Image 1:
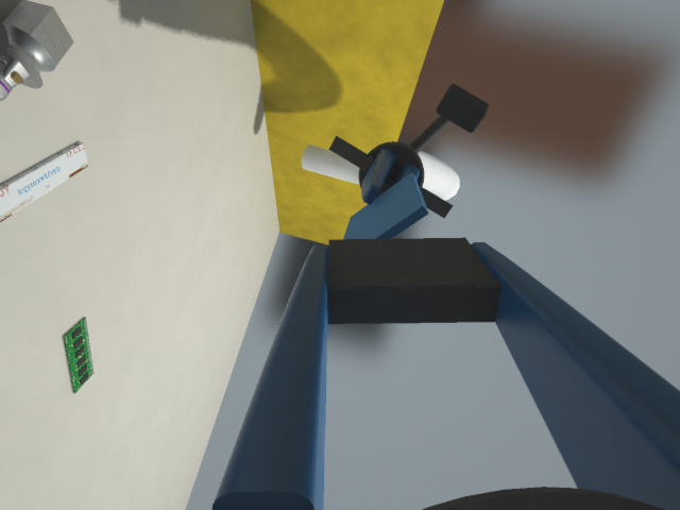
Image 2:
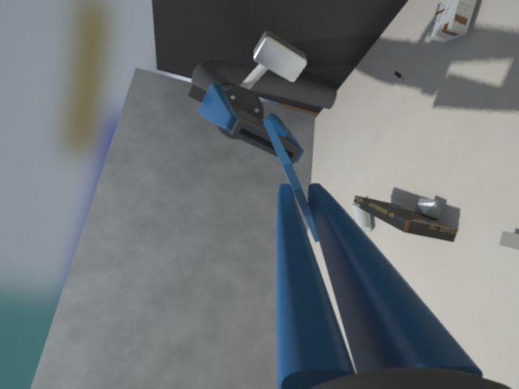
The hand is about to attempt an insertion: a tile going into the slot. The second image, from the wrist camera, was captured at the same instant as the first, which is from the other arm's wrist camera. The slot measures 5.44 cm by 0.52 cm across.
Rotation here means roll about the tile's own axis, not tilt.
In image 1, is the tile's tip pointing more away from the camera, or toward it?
toward

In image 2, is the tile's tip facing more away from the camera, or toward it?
away

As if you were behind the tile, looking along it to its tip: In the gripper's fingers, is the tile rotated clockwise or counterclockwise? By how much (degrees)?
counterclockwise, 22.9 degrees

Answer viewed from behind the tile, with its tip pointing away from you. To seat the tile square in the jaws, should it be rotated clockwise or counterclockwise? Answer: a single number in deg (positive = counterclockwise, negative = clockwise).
-22.9

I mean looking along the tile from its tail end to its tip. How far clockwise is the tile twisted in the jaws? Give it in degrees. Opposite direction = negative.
-22.9

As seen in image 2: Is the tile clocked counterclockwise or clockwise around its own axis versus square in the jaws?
counterclockwise
